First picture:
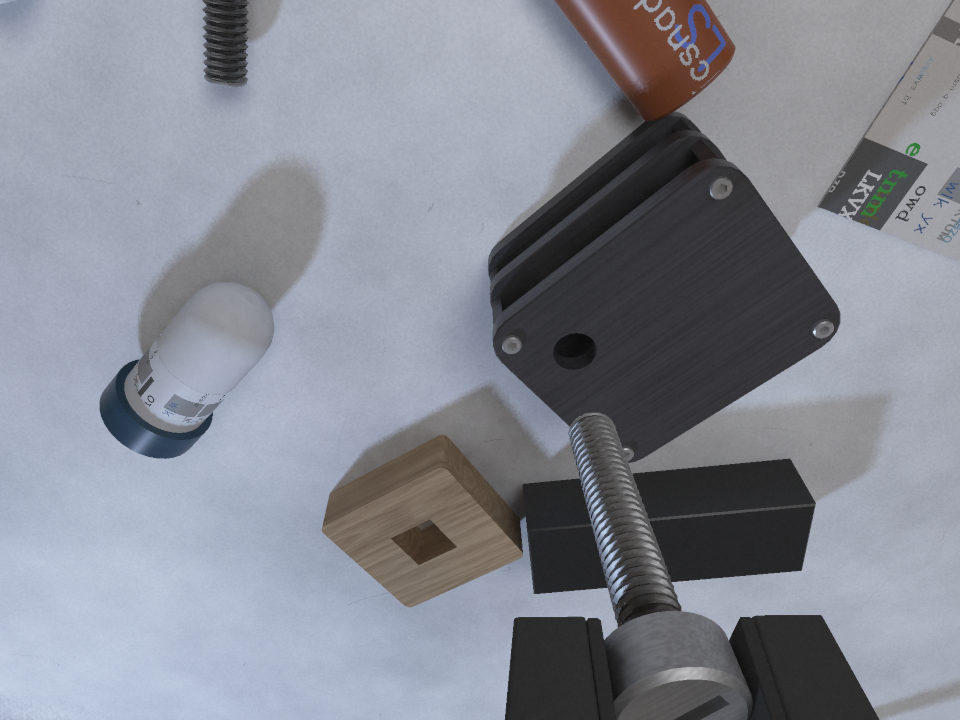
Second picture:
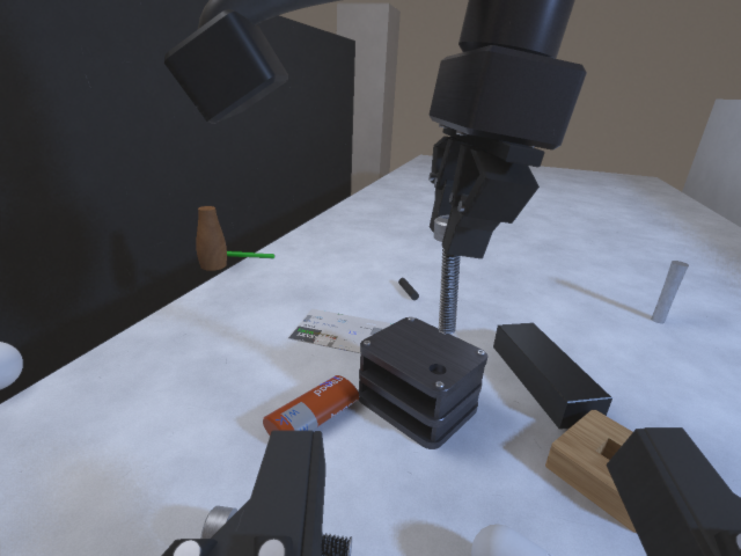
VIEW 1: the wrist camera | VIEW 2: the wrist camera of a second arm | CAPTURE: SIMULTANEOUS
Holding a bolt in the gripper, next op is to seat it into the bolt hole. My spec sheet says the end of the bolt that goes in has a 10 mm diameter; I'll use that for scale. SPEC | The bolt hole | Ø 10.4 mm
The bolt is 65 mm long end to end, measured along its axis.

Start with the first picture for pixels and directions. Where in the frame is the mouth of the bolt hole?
[574, 351]
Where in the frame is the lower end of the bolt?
[591, 430]
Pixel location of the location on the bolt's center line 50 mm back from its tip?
[651, 624]
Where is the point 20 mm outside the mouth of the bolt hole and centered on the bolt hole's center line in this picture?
[586, 401]
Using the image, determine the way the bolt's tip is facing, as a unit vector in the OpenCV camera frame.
[-0.04, -0.49, 0.87]
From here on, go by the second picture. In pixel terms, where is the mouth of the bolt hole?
[437, 369]
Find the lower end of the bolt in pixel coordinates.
[446, 330]
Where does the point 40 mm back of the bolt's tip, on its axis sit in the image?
[450, 265]
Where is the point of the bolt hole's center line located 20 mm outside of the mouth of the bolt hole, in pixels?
[441, 340]
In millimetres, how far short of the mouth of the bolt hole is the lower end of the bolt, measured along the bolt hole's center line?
27.1 mm
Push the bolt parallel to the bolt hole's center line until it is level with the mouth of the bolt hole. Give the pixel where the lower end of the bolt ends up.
[441, 368]
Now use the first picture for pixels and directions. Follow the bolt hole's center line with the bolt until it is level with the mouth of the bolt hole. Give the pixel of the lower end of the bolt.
[574, 359]
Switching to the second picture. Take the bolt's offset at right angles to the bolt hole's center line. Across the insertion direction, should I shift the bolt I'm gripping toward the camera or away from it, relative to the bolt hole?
I should shift it toward the camera.
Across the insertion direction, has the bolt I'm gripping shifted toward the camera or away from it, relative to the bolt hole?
It has shifted away from the camera.
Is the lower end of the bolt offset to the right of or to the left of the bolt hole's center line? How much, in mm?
right, 2.0 mm
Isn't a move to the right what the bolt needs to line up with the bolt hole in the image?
No
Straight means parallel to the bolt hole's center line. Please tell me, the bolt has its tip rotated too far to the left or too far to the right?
Too far to the right.
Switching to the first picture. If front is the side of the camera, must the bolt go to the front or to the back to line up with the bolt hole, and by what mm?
To the front, 2.1 mm.
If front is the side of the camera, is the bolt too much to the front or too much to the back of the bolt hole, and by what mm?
Too much to the back, 2.1 mm.
